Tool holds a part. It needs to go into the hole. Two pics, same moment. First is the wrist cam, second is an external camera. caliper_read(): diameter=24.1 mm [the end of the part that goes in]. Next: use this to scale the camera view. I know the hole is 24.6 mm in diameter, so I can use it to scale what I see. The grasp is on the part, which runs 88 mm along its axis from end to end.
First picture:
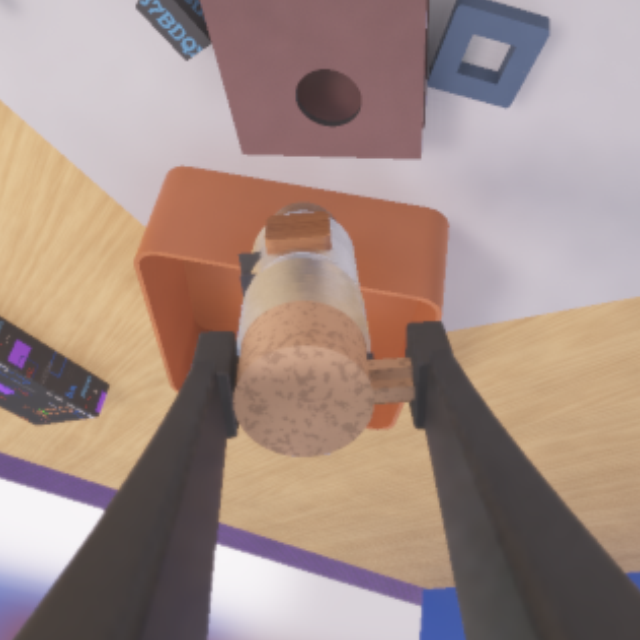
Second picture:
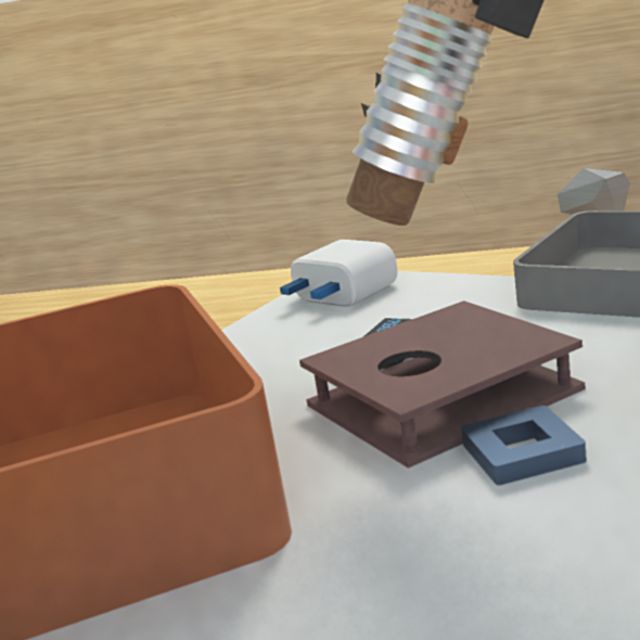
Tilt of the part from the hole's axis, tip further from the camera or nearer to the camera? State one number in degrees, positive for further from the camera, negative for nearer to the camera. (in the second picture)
-2.4
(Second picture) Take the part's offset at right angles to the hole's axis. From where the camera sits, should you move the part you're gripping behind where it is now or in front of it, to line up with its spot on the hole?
Behind
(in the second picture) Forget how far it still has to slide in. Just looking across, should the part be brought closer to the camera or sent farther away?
farther away
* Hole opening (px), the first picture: (328, 99)
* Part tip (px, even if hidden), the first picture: (303, 236)
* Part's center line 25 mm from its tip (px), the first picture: (303, 270)
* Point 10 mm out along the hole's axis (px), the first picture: (324, 117)
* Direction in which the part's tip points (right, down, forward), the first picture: [-0.03, -0.56, 0.83]
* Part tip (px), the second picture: (376, 213)
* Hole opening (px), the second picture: (409, 363)
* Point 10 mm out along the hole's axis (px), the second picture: (406, 339)
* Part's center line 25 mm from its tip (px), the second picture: (401, 146)
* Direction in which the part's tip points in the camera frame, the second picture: [-0.34, 0.90, 0.29]
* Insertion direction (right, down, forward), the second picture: [0.14, 0.93, 0.34]
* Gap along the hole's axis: 60.4 mm
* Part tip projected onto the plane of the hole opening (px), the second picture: (398, 368)
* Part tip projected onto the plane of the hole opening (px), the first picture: (330, 111)
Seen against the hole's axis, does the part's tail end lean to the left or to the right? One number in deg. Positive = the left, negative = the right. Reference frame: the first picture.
-5.0
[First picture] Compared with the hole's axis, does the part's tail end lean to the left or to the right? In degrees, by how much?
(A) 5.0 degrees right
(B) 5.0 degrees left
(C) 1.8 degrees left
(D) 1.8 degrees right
A
